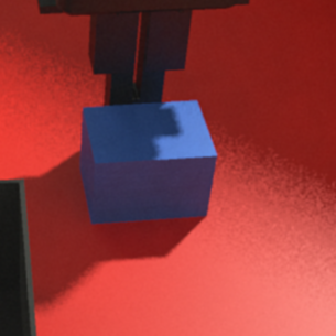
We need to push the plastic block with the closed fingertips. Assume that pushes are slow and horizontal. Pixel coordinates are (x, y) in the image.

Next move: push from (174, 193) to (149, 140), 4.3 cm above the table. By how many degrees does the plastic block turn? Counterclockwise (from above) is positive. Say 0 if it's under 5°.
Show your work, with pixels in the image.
In the image, it goes mostly up.
The center of mass is at (144, 161). Projected to the push's height, it's at (147, 136).
The push's line passes through the center of mass.
Pushing up, through the center of mass, slides it with almost no turn.
Answer: 0
